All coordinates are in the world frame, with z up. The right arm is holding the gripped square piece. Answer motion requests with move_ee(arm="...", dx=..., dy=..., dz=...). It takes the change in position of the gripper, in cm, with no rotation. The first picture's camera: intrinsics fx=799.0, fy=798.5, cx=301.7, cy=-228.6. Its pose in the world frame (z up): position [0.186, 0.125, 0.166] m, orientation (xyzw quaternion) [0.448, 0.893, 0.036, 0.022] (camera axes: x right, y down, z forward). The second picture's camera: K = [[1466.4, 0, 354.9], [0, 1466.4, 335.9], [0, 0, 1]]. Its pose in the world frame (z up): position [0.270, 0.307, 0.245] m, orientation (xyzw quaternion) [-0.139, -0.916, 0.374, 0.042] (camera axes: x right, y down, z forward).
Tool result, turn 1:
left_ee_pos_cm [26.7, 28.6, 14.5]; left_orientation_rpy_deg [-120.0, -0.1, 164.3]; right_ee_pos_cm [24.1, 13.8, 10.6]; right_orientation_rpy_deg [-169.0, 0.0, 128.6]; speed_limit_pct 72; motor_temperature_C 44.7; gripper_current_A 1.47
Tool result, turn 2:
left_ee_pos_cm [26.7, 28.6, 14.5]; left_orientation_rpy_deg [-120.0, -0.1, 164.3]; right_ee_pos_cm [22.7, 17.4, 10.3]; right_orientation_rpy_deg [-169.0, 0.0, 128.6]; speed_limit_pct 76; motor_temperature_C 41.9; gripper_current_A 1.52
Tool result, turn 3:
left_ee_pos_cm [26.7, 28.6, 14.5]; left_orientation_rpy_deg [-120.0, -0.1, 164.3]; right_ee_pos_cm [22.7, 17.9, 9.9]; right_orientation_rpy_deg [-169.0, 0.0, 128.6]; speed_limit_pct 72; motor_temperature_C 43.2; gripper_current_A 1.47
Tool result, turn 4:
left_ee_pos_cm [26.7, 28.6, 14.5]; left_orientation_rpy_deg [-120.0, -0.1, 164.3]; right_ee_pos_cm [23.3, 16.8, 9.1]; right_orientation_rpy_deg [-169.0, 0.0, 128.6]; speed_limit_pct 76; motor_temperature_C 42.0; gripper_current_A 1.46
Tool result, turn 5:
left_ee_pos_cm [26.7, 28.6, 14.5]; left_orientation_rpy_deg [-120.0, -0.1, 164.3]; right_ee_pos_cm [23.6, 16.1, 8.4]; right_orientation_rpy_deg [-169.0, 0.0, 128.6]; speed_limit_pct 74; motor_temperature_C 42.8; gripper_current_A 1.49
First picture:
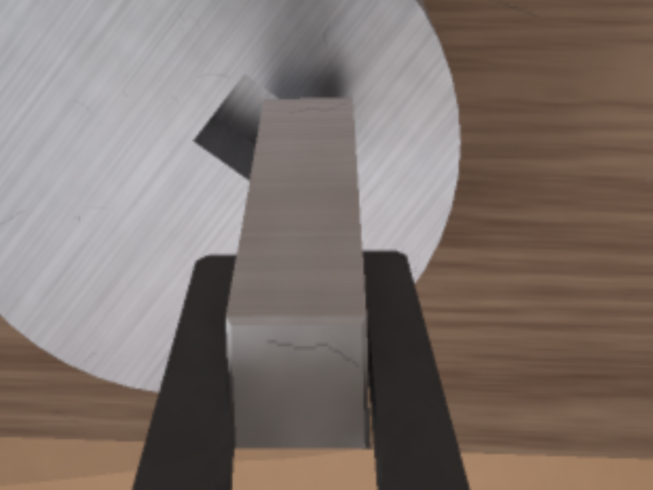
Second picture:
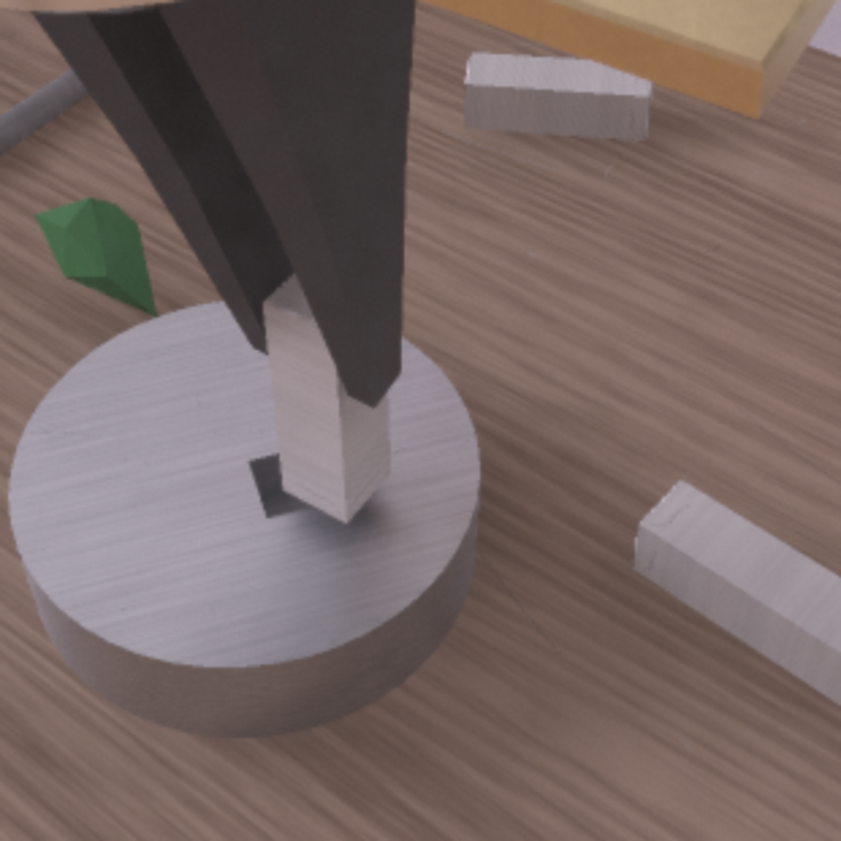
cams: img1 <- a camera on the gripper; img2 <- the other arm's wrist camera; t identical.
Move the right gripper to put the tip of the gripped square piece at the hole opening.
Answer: move_ee(arm="right", dx=0.6, dy=-0.6, dz=-0.4)

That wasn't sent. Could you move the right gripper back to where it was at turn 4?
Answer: move_ee(arm="right", dx=-0.3, dy=0.7, dz=0.7)
